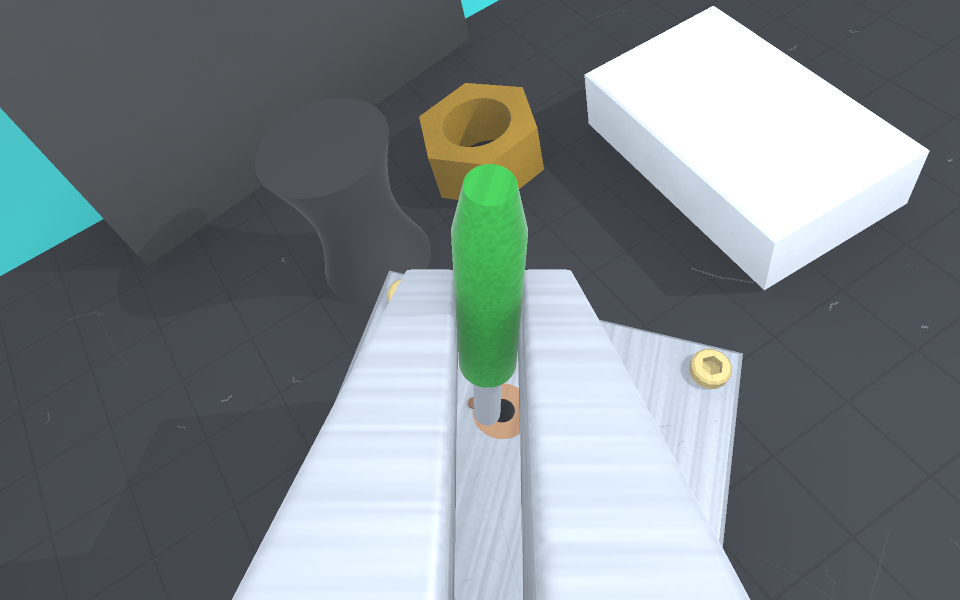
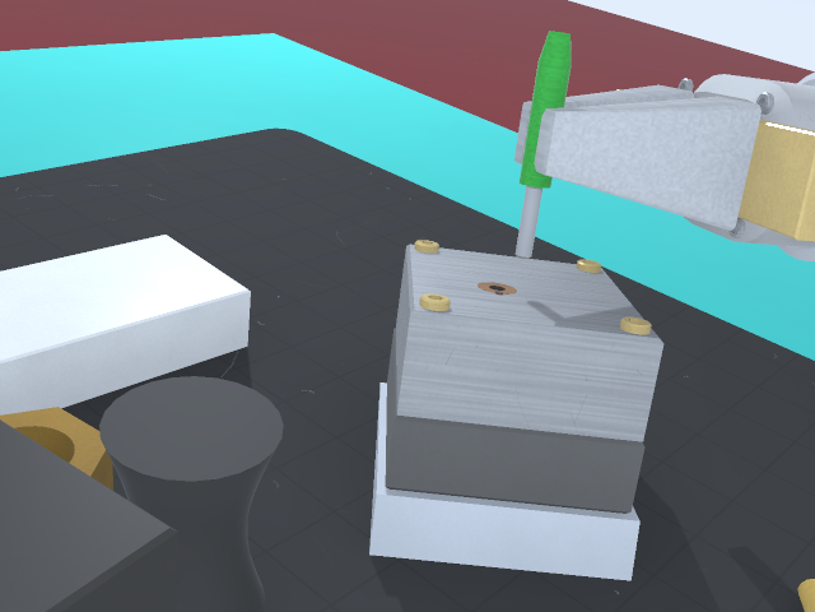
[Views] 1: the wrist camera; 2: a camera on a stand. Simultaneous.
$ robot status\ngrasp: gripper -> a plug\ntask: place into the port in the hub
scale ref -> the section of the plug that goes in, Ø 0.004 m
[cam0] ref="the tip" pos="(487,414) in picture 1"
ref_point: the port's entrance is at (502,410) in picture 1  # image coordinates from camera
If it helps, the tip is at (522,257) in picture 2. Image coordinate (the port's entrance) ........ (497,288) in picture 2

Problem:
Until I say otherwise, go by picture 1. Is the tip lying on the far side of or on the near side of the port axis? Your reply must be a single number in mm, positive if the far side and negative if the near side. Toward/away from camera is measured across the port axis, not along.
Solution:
-4.5

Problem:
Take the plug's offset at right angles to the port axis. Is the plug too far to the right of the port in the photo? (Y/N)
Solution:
N

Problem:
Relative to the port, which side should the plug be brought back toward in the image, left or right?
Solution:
Right

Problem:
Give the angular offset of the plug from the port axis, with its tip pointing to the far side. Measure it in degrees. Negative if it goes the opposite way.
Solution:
0
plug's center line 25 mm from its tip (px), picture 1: (488,335)
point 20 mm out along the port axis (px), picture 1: (505,355)
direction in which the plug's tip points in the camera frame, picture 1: [0.00, 0.52, 0.85]
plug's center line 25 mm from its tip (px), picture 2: (539,155)
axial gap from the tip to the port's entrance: 8.8 mm
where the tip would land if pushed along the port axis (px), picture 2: (517,291)
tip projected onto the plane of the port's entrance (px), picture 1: (486,435)

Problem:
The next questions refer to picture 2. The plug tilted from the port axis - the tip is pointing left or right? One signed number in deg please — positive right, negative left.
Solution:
0
